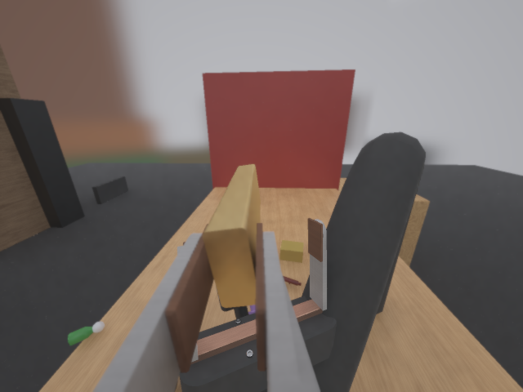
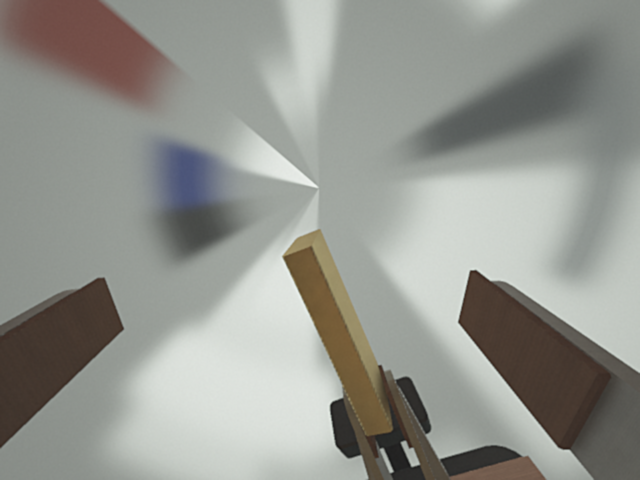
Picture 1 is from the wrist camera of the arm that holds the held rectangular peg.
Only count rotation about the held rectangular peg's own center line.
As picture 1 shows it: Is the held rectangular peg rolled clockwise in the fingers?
No
